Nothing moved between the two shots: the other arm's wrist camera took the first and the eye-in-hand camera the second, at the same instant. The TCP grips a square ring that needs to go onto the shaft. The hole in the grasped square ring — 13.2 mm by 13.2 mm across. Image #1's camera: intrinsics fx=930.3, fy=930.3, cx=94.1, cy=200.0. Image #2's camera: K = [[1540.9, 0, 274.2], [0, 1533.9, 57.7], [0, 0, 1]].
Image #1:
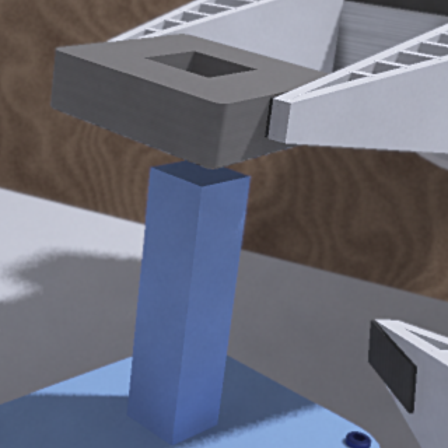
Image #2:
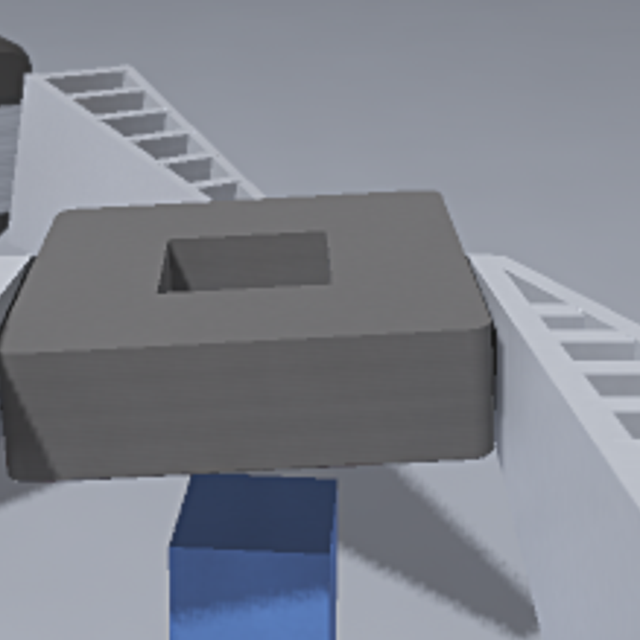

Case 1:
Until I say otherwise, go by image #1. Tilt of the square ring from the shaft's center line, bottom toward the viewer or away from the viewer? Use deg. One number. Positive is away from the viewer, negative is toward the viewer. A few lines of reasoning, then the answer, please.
If it were straight, the square ring would be seen about 76° from end-on
It's seen about 74° from end-on
Its back end leans 76 - 74 = 2° toward the viewer, so its bottom points away from the viewer
Final answer: +2
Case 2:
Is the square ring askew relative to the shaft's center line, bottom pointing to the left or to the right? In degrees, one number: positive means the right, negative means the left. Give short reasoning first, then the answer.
Bottom at (192, 121)
10 mm back along its center line: (201, 62)
If it were straight, that would be at (198, 61)
The difference has a component of 2.5 px to the right
At about 6.22 px/mm, that's 2.5 / 6.22 = 0.4 mm
Its back end leans asin(0.4 / 10) = 2° that way, so its bottom points to the left
Final answer: -2
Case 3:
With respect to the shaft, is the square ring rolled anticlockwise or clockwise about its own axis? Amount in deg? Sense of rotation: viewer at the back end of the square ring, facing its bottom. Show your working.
Across its bottom, its midline runs from (116, 94) to (278, 152)
Matched to the shaft, that would run from (123, 93) to (272, 153)
So it's rolled about 5° anticlockwise
Final answer: 5° anticlockwise
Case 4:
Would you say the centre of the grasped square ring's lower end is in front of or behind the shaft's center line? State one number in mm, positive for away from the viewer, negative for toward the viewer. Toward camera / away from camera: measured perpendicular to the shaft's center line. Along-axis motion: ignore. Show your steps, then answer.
Image #1: bottom at (192, 121), shaft at (200, 171)
Image #2: bottom at (253, 375), shaft at (257, 511)
Let g be the gap along the axis, d the offset away from image #1's camera, and s the offset to the right in image #1
s ≈ -2.3 mm
In image #1 it looks 8.1 mm out along the axis: 0.96 g + 0.29 d = 8.1
In image #2 it looks 10.5 mm out along the axis: 0.88 g - 0.38 d - 0.28 s = 10.5
Solving: g = 9.6 mm, d = -3.8 mm
Final answer: -3.8
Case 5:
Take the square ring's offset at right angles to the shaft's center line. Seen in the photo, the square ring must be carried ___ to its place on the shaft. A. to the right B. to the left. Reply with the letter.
A
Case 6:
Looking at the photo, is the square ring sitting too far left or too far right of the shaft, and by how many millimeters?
Too far left, 2.3 mm
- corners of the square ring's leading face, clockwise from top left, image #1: (45, 106), (178, 84), (336, 135), (211, 171)
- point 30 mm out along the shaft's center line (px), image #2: (256, 144)
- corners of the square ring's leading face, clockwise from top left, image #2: (67, 311), (443, 291), (498, 460), (3, 486)
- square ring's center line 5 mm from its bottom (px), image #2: (249, 317)
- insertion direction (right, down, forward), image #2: [0.00, 0.98, 0.20]
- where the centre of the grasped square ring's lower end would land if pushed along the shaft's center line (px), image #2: (253, 485)
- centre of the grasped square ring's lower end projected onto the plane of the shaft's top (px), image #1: (186, 176)
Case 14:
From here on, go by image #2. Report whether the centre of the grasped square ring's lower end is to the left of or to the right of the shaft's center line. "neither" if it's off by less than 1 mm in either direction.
neither
